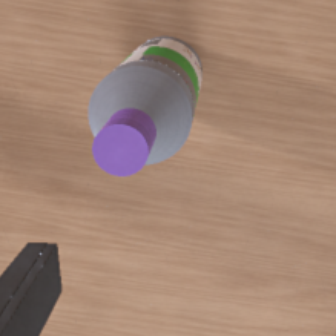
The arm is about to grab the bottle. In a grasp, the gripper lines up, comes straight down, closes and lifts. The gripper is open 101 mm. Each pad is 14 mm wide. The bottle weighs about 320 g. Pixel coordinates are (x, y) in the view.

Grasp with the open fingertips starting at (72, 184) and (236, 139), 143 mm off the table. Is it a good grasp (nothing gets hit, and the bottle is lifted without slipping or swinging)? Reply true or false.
false
